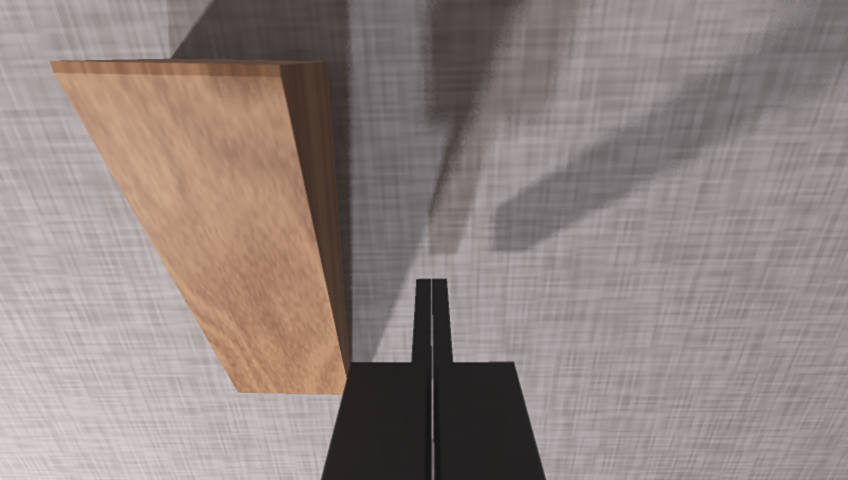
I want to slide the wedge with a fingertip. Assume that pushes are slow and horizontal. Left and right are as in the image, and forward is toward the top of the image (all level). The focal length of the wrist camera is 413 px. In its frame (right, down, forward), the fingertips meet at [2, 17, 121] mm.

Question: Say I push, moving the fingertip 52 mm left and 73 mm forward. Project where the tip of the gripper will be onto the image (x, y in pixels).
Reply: [201, 15]

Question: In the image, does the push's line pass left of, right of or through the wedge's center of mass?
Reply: Right of it

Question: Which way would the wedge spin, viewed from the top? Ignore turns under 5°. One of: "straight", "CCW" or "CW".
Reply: CCW

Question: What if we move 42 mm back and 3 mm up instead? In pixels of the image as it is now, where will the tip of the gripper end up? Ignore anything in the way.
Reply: [430, 413]

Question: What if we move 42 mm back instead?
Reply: [430, 405]

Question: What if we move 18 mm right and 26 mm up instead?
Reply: [506, 357]

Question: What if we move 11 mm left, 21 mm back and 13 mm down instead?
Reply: [398, 331]
